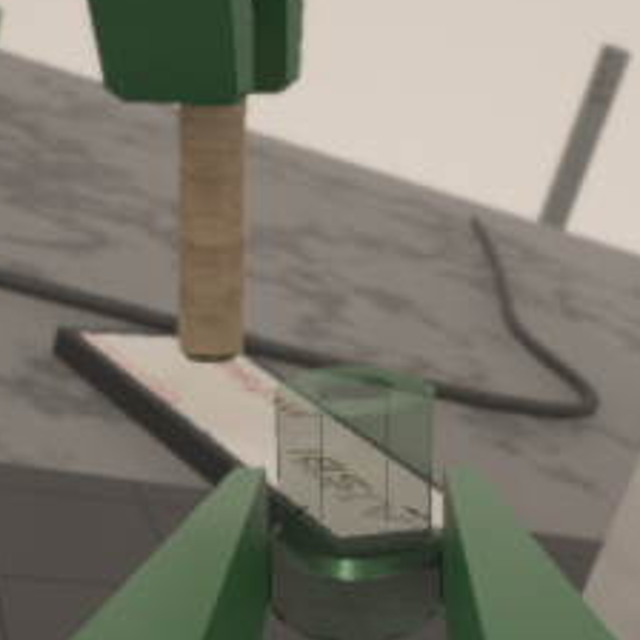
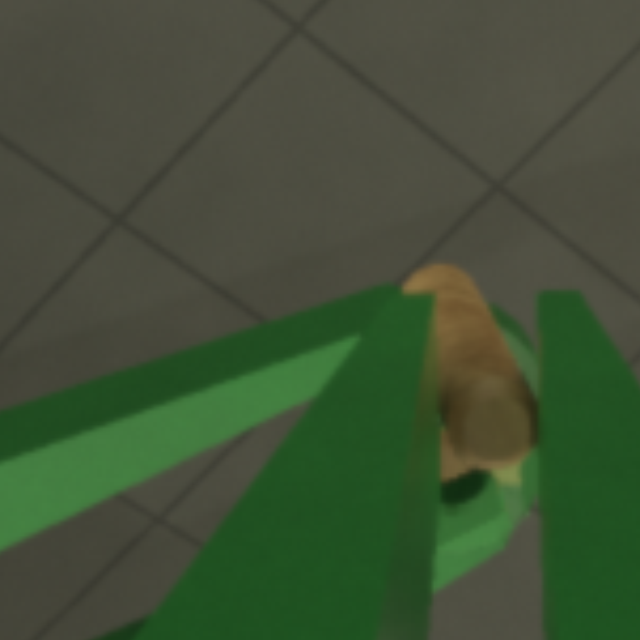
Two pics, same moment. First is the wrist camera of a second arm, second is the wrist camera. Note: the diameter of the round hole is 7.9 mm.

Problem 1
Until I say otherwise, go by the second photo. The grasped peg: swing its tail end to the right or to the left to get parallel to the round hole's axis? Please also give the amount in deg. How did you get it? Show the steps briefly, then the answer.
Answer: Tip at (438, 299)
30 mm back along its center line: (485, 403)
If it were straight, that would be at (439, 407)
The difference has a component of 46.0 px to the right
At about 12.61 px/mm, that's 46.0 / 12.61 = 3.6 mm
Its tail end leans asin(3.6 / 30) = 7° that way, so its tip points to the left
=> Left, 7°
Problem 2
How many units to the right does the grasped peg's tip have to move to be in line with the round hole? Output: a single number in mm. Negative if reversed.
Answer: 1.0
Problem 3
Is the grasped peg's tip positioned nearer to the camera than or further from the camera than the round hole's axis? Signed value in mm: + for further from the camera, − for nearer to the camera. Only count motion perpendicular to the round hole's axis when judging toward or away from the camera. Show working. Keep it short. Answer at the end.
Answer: The second photo: tip at (438, 299), round hole at (452, 470)
The first photo: tip at (210, 359), round hole at (353, 387)
Let g be the gap along the axis, d the offset away from the second photo's camera, and s the offset to the right in the second photo
s ≈ -1.0 mm
In the second photo it looks -16.1 mm out along the axis: 0.37 g + 0.93 d + 0.01 s = -16.1
In the first photo it looks 3.4 mm out along the axis: 0.95 g - 0.13 d + 0.27 s = 3.4
Solving: g = 1.4 mm, d = -17.9 mm
=> -17.9
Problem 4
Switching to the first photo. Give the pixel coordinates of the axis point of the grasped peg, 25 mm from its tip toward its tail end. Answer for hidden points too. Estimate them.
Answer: (212, 138)
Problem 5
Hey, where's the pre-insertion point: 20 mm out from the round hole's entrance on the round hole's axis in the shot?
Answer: (352, 208)
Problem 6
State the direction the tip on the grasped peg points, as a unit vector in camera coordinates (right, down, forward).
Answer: [-0.04, 0.97, 0.25]
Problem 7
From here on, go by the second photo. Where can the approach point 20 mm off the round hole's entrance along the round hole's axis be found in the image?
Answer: (454, 555)
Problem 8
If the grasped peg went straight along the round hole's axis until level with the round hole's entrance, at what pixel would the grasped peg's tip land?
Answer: (438, 295)
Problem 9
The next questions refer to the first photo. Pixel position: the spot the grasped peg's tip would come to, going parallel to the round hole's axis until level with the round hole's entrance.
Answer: (211, 371)
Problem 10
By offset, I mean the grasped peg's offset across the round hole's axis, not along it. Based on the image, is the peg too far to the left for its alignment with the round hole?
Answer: Yes
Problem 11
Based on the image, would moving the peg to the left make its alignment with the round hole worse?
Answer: Yes
